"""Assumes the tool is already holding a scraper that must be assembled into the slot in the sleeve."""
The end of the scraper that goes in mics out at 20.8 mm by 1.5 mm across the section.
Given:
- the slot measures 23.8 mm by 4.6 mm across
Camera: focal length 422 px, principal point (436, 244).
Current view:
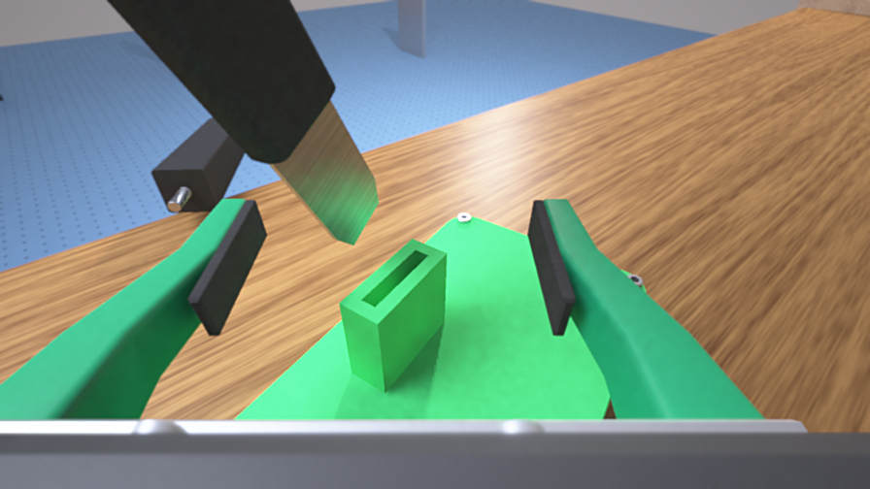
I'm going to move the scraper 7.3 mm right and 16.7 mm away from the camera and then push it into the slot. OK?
Not yet. That move goes the wrong way. Tilt the scraper's tail end 17.1 degrees right and 19.1 degrees away from the camera, pivoting on its tip. Twist it 5.2 degrees clockwise, as seen from its tail end. Move the scraper 7.3 mm right and 16.7 mm towards the camera. Then push it straight in.
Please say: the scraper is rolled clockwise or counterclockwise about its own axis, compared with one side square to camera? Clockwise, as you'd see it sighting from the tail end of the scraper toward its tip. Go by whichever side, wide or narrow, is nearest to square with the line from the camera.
Counterclockwise
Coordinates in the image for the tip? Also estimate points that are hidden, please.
(365, 223)
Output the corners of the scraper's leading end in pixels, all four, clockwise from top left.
(376, 202), (379, 202), (353, 245), (351, 245)
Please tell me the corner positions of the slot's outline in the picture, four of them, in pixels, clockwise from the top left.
(360, 300), (415, 249), (428, 255), (375, 307)
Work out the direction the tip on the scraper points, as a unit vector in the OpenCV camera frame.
[0.23, 0.49, 0.84]
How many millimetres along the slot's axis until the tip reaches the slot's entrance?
6.1 mm
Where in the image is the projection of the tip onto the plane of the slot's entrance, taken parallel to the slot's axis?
(367, 240)
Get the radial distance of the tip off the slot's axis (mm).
18.2
